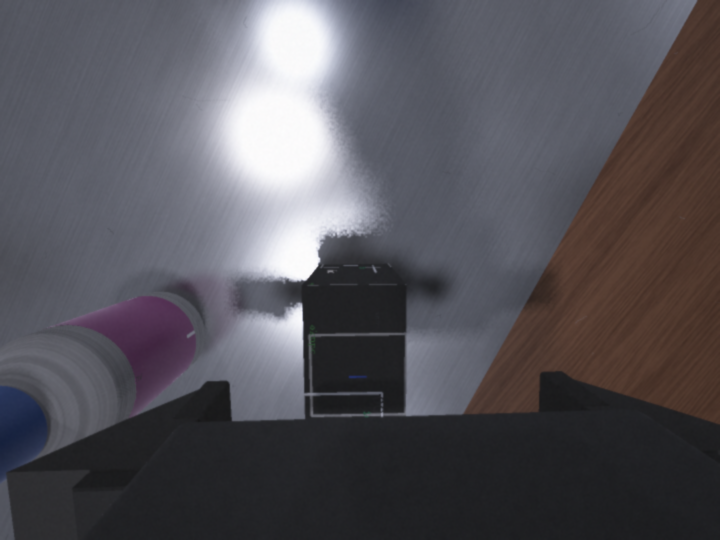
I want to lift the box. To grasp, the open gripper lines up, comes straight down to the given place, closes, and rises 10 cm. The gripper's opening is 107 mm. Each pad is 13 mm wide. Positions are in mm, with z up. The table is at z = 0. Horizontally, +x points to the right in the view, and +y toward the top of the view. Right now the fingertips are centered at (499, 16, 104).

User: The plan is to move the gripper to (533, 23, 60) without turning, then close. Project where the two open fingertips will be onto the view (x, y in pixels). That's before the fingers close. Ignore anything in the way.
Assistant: (334, 345) and (571, 339)

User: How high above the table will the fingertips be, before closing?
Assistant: 60 mm

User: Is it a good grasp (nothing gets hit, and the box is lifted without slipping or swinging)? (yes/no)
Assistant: no

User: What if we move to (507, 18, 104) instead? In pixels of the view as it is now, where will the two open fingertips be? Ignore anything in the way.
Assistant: (256, 397) and (563, 388)

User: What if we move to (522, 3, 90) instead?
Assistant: (303, 419) and (581, 411)

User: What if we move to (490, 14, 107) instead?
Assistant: (200, 414) and (516, 404)

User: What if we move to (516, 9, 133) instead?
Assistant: (264, 473) and (644, 461)
